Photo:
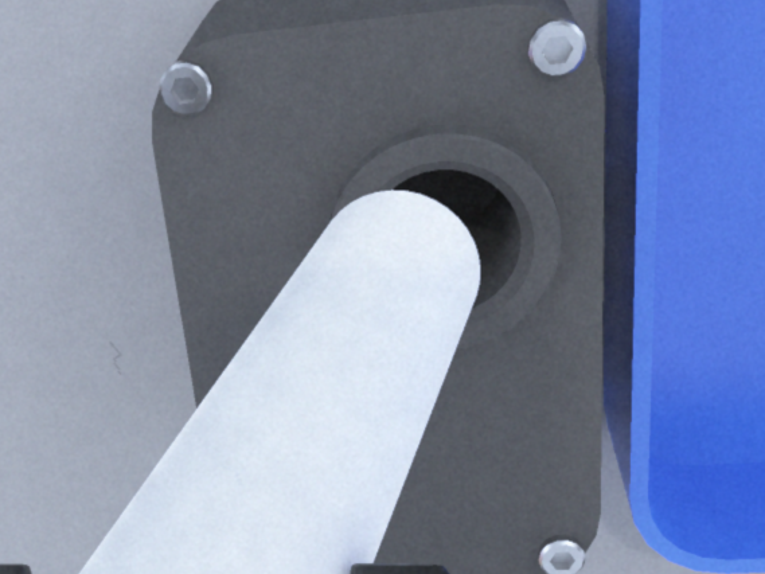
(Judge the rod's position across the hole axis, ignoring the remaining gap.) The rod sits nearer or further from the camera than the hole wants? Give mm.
Nearer, 2 mm.
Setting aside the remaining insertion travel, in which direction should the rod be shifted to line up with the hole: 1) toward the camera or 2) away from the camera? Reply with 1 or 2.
2
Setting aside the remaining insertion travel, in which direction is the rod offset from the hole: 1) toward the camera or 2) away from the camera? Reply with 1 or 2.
1
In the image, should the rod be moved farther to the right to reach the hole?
Yes
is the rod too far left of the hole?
yes
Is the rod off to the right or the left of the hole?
It's off to the left.
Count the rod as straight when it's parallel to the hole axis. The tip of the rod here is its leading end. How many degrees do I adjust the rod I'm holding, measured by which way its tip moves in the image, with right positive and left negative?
-11°
